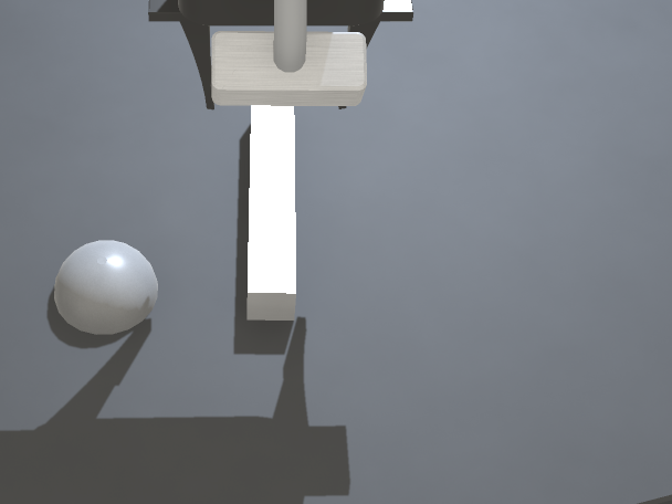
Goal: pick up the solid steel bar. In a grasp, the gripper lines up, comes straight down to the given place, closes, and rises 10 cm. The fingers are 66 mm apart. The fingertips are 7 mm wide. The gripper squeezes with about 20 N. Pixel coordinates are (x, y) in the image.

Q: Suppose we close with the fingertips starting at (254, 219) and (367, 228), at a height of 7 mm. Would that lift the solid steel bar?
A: No
